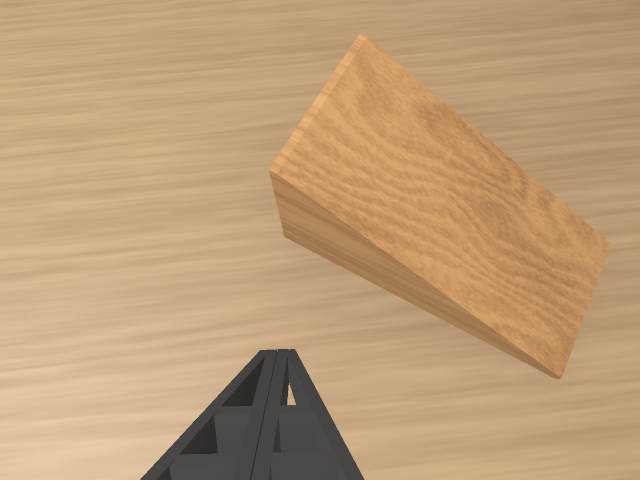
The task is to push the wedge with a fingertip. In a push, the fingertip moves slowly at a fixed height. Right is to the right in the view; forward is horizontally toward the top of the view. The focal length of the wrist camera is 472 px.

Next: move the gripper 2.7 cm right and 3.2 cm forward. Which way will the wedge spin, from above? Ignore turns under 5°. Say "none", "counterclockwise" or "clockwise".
none

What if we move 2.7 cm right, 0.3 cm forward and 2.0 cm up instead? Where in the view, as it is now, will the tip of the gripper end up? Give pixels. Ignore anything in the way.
(416, 329)

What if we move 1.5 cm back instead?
(276, 433)
